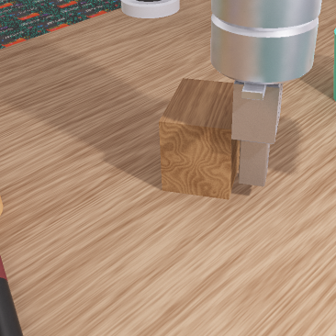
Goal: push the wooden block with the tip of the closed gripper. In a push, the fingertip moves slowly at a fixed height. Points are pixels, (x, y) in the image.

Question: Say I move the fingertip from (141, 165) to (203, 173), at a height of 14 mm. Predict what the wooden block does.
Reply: It slides, and turns counterclockwise by about 25° (seen from above).
